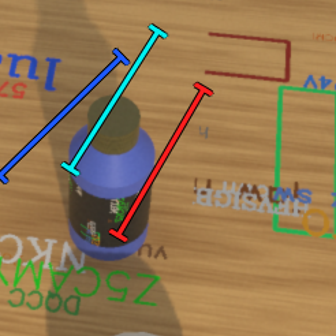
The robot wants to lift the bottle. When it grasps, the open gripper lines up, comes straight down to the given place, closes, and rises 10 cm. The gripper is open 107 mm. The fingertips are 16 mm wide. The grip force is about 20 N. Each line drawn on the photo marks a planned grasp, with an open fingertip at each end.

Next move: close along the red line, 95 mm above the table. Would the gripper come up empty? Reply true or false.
true
